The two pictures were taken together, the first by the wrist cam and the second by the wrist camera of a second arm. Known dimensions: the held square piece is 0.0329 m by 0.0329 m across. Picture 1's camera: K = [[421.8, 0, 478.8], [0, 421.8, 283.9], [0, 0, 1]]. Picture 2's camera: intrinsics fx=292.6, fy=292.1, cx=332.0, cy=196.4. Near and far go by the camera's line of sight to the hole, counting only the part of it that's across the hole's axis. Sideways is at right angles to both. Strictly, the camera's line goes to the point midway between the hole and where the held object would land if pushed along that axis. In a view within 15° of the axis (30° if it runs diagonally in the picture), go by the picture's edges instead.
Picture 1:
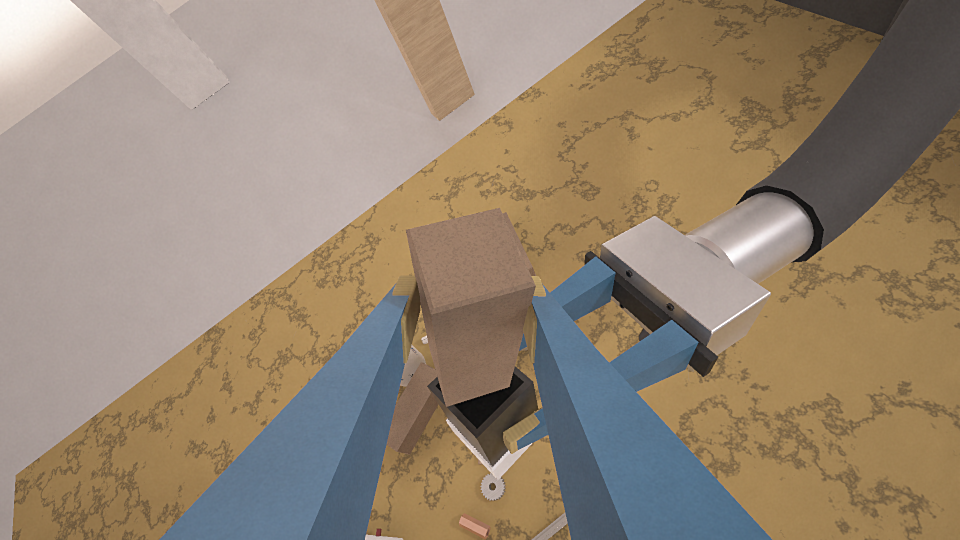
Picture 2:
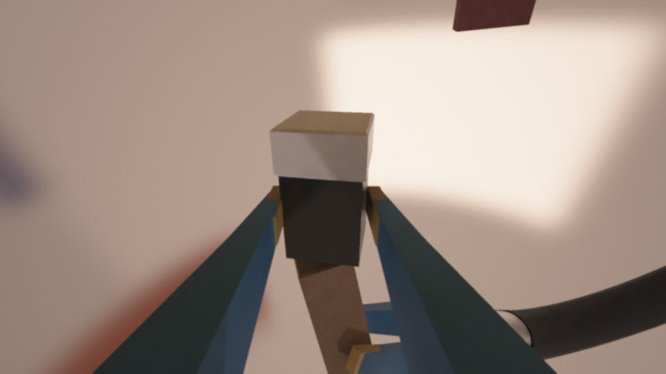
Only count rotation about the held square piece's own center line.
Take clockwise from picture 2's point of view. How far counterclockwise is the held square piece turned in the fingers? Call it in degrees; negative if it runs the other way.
-18

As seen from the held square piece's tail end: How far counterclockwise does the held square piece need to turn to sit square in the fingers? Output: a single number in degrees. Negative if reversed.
-18
